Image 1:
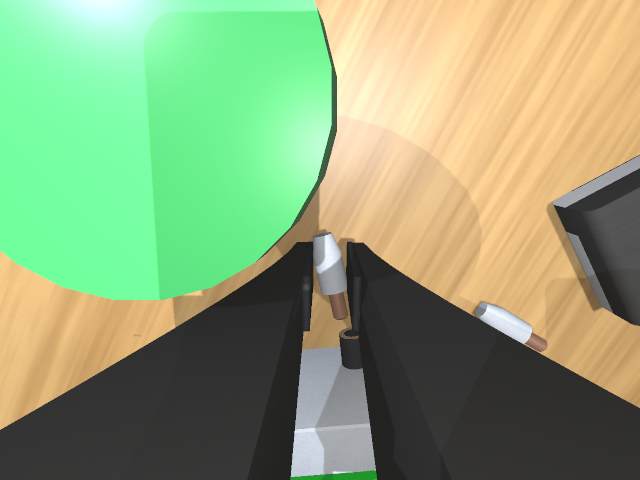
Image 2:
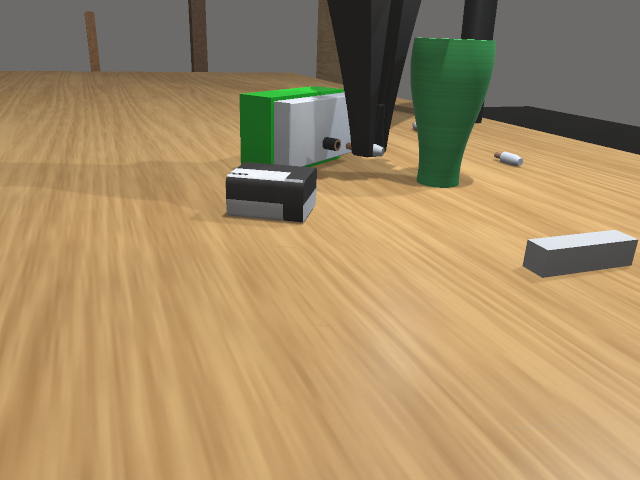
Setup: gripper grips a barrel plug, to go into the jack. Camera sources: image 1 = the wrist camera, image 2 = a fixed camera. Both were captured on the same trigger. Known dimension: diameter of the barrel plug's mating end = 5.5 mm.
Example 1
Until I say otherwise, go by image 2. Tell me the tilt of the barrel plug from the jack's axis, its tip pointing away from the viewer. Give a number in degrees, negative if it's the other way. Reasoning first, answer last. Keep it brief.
If it were straight, the barrel plug would be seen about 59° from end-on
It's seen about 66° from end-on
Its rear end leans 66 - 59 = 7° away from the viewer, so its tip points toward the viewer
=> -7
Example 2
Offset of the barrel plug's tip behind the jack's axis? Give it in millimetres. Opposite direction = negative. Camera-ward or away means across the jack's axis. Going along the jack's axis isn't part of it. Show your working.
Image 2: tip at [346, 145], jack at [337, 145]
Image 1: tip at [341, 317], jack at [352, 333]
Let g be the gap along the axis, d the offset away from image 2's camera, and s the offset downward in image 2
s ≈ -0.7 mm
In image 2 it looks 7.2 mm out along the axis: 0.85 g + 0.52 d = 7.2
In image 1 it looks -3.6 mm across the axis (right is positive): -0.98 d + 0.21 s = -3.6
Solving: g = 6.3 mm, d = 3.5 mm
=> 3.5
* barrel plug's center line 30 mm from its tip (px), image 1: [323, 239]
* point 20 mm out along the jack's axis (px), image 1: [347, 281]
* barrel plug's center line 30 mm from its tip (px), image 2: [380, 151]
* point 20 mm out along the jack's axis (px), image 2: [358, 148]
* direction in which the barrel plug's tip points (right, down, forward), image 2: [-0.88, -0.23, 0.41]
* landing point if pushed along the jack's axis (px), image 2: [340, 144]
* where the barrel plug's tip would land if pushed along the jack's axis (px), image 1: [342, 333]
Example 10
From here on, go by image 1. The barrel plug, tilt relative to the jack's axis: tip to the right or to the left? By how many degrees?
right, 7°
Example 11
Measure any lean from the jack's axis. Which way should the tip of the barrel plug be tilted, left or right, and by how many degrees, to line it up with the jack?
Left, 7 degrees
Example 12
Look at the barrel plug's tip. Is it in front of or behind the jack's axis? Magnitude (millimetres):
behind, 0.1 mm
